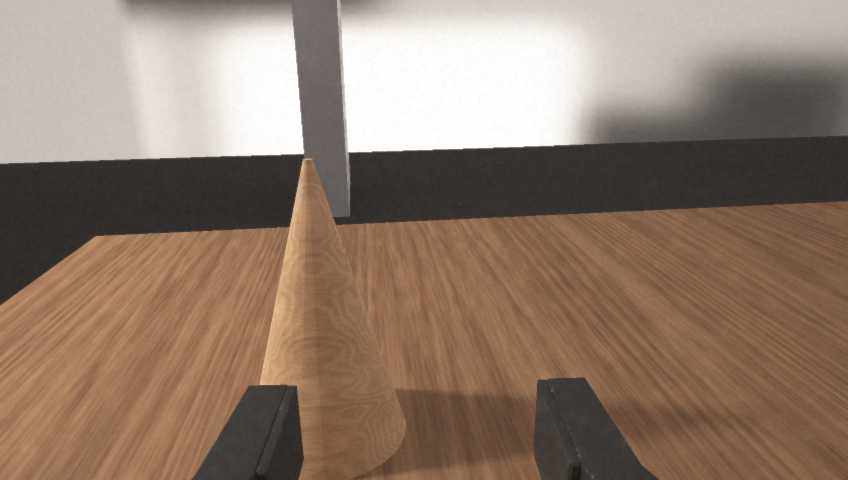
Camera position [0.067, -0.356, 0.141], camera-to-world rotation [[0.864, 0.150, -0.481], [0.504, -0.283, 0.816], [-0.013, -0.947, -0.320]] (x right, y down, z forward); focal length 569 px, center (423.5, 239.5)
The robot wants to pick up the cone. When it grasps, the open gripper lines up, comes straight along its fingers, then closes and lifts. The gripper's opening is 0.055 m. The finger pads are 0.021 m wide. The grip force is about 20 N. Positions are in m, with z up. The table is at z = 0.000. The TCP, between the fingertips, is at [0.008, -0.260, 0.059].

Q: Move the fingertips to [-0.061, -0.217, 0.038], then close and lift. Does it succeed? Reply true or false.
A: true

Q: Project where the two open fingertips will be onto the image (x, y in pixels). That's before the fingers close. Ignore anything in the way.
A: [241, 349] and [392, 346]
